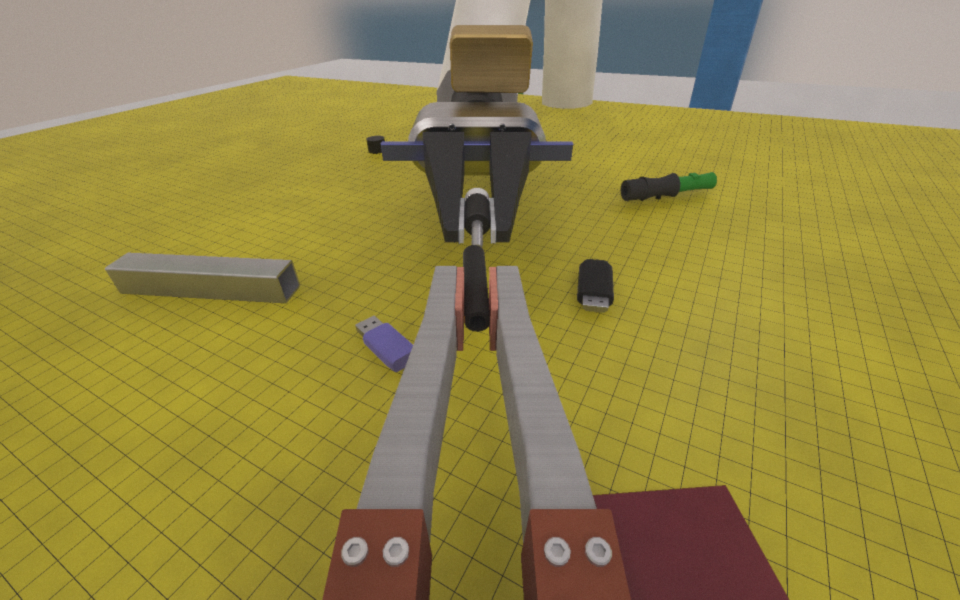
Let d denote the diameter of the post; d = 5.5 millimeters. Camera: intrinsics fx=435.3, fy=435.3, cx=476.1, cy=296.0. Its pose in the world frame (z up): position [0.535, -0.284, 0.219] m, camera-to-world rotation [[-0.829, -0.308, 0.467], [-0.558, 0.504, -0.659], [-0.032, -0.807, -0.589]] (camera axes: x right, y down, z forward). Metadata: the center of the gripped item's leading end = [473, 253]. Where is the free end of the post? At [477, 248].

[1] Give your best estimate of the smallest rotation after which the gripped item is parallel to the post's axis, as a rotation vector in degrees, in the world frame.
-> [1, 1, -2]
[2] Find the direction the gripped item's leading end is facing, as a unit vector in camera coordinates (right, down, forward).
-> [-0.04, -0.62, 0.78]
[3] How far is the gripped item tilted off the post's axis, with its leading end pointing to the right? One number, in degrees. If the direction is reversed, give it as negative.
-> -2
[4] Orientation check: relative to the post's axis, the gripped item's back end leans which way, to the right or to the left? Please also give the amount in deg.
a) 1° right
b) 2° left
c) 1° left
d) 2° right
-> d
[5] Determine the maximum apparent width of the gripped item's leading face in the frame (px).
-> 22
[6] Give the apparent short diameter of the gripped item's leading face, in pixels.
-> 18
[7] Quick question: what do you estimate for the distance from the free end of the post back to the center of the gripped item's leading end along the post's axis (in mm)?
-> 12
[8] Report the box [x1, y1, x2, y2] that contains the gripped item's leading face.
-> [462, 244, 484, 262]
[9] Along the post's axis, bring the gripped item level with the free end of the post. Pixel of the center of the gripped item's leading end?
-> [473, 239]
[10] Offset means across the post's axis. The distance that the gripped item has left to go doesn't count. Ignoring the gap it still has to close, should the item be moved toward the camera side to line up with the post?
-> No
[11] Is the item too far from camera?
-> No
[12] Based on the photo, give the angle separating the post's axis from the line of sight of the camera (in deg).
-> 31
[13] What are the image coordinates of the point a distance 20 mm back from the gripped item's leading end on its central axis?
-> [475, 282]
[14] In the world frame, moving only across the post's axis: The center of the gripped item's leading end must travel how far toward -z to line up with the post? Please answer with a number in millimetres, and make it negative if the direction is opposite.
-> 4
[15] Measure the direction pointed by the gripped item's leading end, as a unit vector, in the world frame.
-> [0.59, -0.81, 0.05]
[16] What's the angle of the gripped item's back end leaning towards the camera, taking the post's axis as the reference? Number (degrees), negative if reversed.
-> -2
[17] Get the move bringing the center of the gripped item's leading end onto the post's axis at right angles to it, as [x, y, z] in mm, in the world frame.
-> [-1.1, -0.8, -4.5]
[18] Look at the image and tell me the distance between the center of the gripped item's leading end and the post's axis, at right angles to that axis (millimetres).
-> 5
